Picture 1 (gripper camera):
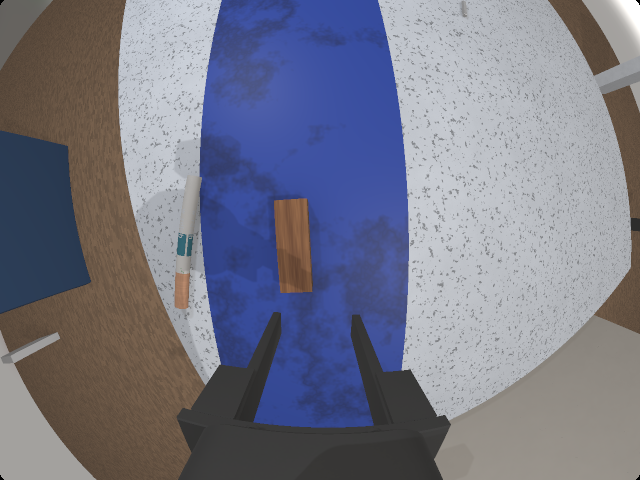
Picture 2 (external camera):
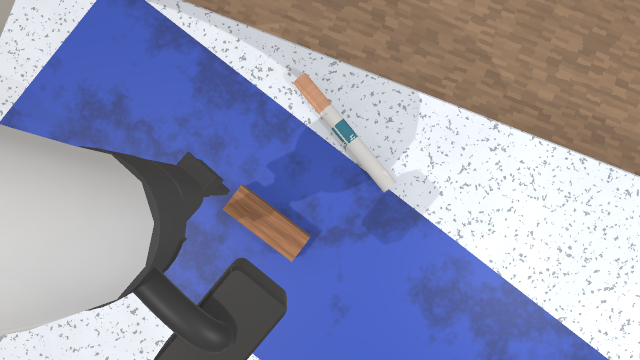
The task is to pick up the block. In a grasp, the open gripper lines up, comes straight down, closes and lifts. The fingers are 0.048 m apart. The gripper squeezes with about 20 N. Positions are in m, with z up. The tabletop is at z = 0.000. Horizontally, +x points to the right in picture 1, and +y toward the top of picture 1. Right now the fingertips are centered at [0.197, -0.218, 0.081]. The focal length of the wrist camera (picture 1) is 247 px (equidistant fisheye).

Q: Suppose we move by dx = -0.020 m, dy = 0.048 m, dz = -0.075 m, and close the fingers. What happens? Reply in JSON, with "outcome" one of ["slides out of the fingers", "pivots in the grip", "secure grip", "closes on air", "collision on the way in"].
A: {"outcome": "secure grip"}
